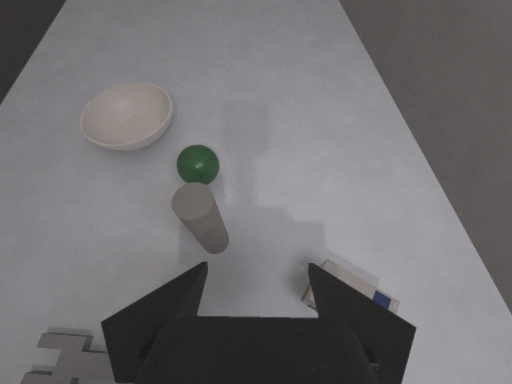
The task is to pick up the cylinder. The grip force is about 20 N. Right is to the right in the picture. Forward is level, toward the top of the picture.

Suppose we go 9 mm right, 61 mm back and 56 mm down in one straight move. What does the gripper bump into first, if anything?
Nothing
